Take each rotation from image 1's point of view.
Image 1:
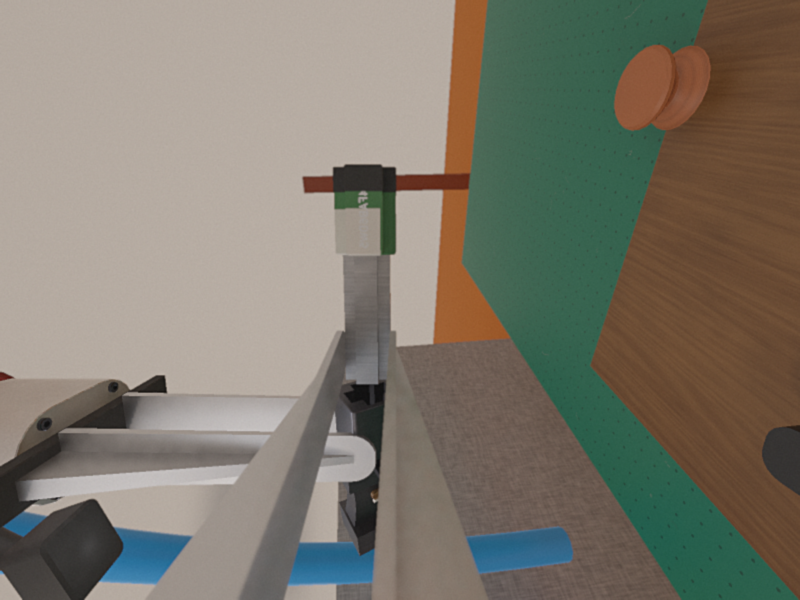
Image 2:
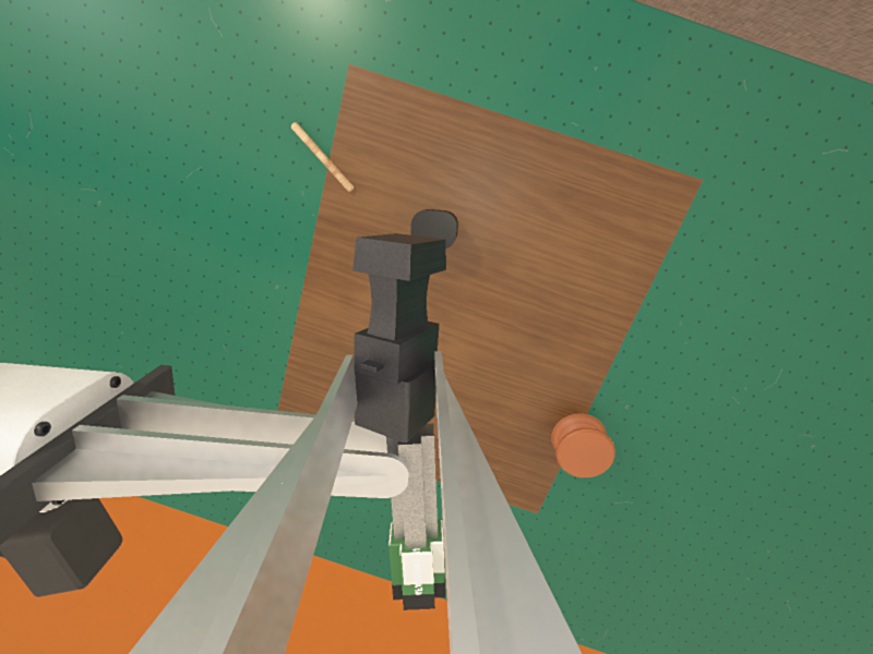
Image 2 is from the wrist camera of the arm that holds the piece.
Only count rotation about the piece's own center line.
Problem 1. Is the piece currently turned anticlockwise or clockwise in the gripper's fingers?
anticlockwise
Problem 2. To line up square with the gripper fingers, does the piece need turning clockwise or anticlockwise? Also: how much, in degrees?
29 degrees clockwise
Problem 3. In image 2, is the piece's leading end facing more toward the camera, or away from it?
away
